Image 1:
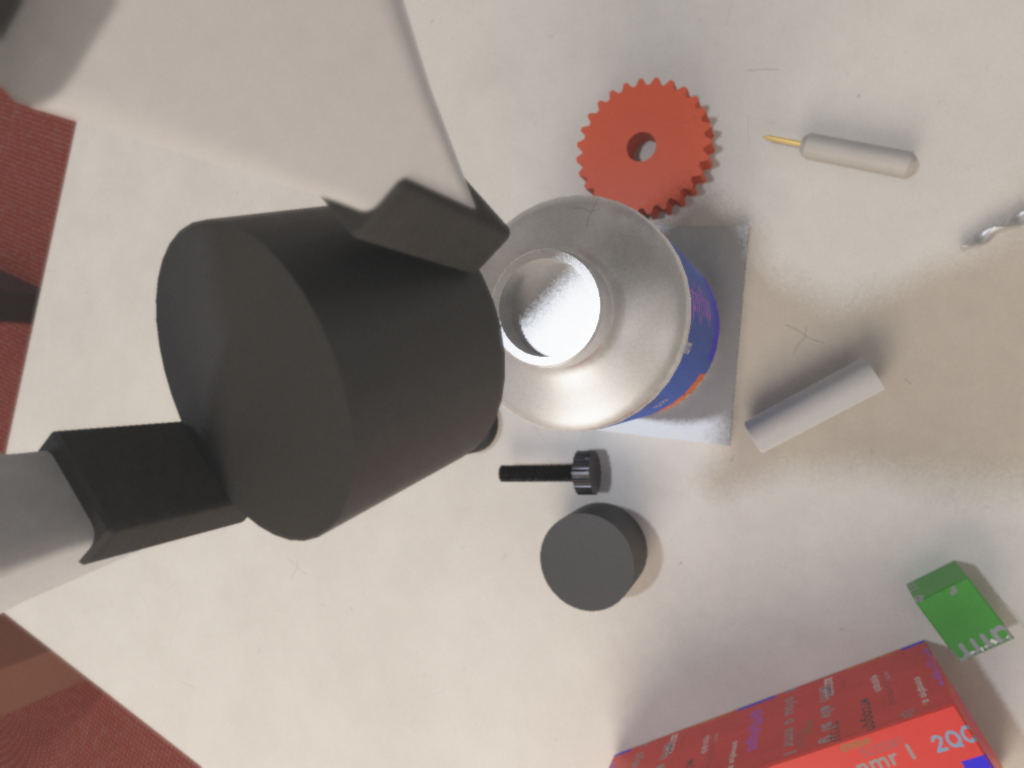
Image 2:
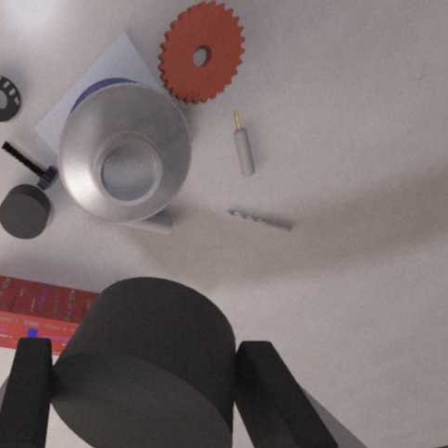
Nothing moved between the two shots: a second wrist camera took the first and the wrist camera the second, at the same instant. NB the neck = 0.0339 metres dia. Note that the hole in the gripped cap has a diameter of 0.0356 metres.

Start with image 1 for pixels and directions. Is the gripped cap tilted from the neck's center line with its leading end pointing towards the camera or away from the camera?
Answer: Towards
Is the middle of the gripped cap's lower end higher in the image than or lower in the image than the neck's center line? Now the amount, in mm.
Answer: Lower, 10.7 mm
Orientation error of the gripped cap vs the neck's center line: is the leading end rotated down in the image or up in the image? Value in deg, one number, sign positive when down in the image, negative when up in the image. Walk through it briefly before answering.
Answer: Leading end at (401, 337)
20 mm back along its center line: (285, 375)
If it were straight, that would be at (311, 329)
The difference has a component of 52.2 px down in the image
At about 8.05 px/mm, that's 52.2 / 8.05 = 6.5 mm
Its tail end leans asin(6.5 / 20) = 19° that way, so its leading end points up in the image
Answer: -19
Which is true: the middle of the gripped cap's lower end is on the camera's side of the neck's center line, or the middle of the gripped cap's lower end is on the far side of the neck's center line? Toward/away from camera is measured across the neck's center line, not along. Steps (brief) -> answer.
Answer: Image 1: leading end at (401, 337), neck at (543, 307)
Image 2: leading end at (156, 337), neck at (128, 173)
Let g be the gap along the axis, d the offset away from image 1's camera, and s the offset downward in image 1
s ≈ 10.7 mm
In image 1 it looks 19.3 mm out along the axis: 0.36 g + 0.93 d - 0.07 s = 19.3
In image 2 it looks 42.8 mm out along the axis: 0.3 g - 0.93 d + 0.2 s = 42.8
Solving: g = 92.0 mm, d = -14.0 mm
Answer: Camera's side
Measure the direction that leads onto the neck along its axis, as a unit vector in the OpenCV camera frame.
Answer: [0.39, -0.01, 0.92]
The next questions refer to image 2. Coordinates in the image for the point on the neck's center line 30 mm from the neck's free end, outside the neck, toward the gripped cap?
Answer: (136, 195)
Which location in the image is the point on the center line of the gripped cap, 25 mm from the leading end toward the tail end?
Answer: (130, 417)
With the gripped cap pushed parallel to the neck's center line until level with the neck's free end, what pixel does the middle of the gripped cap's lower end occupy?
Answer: (125, 208)
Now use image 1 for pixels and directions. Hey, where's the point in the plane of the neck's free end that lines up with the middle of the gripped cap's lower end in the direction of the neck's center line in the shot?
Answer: (584, 354)
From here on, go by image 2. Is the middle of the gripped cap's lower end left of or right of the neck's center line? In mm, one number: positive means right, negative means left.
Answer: -6.4
